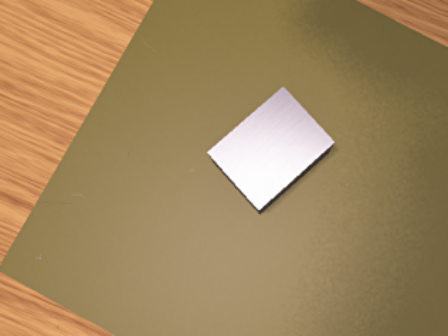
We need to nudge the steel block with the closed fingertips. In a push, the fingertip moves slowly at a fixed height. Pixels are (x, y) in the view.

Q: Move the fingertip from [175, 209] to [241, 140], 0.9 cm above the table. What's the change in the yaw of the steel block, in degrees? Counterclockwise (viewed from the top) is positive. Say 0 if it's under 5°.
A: -40
